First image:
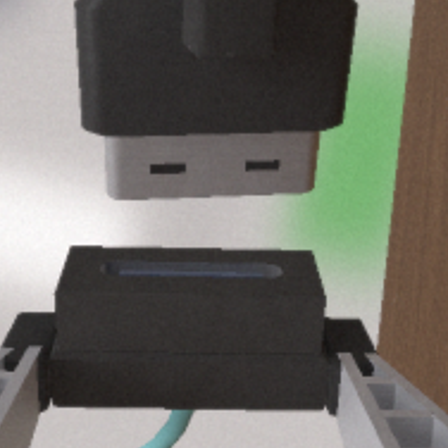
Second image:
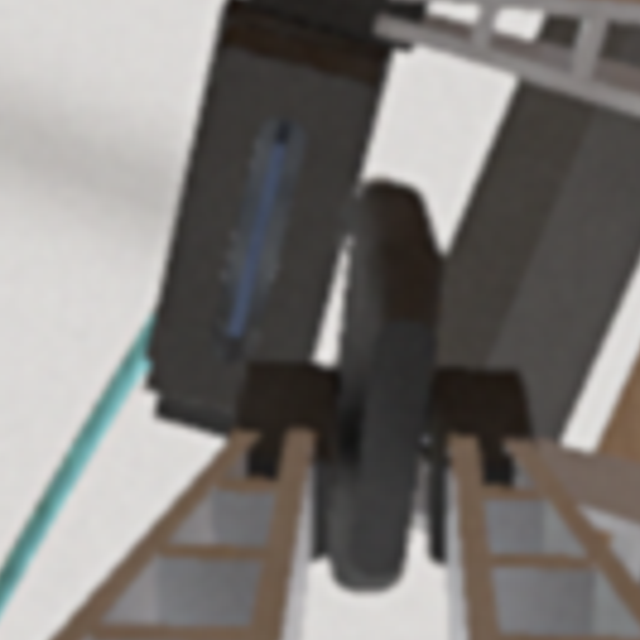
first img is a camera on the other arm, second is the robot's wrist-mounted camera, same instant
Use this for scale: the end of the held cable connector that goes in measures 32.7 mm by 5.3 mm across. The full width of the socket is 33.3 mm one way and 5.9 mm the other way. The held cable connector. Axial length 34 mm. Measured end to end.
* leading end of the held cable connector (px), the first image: (211, 190)
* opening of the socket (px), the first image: (191, 269)
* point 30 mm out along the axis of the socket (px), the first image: (194, 106)
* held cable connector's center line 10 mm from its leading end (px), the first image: (214, 129)
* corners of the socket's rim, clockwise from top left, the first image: (103, 260), (279, 264), (282, 278), (100, 274)
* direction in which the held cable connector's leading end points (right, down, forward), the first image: [-0.03, 0.83, 0.56]
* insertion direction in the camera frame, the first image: [-0.03, 0.88, 0.48]
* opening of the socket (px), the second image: (256, 244)
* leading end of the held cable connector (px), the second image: (366, 311)
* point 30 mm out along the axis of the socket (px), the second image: (230, 337)
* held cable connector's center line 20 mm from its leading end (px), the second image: (379, 388)
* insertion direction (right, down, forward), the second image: [-0.02, -0.38, 0.92]
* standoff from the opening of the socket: 20.7 mm
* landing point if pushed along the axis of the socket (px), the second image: (371, 249)
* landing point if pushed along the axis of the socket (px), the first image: (208, 306)

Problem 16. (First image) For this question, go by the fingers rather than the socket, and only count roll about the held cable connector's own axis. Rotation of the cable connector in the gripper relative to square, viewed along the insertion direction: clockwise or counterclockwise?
Clockwise

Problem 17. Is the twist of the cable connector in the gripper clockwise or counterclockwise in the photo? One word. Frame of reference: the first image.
clockwise

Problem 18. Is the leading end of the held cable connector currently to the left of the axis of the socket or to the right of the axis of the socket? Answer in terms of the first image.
right

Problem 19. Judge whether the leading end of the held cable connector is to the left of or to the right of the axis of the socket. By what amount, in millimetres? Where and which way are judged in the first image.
3.1 mm right

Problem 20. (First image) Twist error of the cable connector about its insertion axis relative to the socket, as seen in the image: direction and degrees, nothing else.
counterclockwise 7.9°

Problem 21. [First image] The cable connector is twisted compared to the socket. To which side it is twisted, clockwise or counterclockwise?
Counterclockwise

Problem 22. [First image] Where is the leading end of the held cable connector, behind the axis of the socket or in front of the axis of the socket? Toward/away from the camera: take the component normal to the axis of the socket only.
in front

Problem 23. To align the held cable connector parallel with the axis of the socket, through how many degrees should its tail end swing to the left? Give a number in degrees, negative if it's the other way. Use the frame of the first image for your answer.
0.2

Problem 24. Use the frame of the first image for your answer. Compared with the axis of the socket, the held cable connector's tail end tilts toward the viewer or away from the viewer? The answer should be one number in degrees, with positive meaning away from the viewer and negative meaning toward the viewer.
-5.6

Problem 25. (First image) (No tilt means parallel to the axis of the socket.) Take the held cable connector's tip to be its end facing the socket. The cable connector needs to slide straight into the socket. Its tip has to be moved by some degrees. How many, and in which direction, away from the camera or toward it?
5.6 degrees, toward the camera.
